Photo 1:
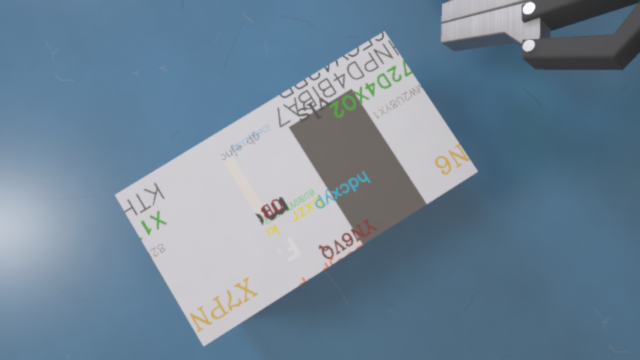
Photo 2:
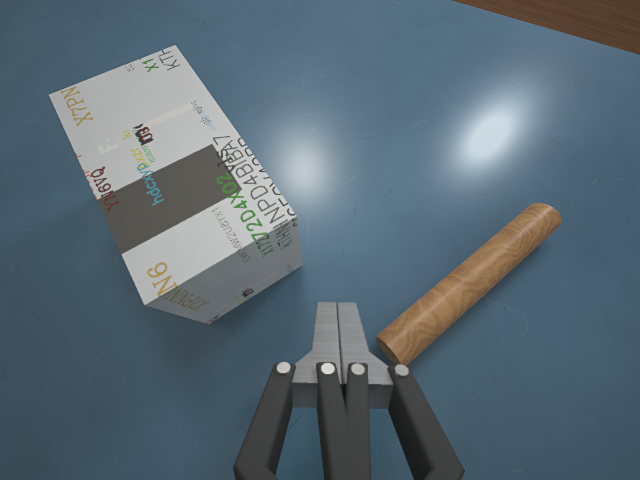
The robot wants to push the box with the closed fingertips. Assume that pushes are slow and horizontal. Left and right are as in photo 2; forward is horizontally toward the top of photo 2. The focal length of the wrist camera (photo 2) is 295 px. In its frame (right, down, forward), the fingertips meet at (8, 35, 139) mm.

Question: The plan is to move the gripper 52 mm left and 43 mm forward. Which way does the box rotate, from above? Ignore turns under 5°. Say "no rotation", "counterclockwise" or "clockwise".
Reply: no rotation

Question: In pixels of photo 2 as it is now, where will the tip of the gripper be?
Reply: (235, 228)
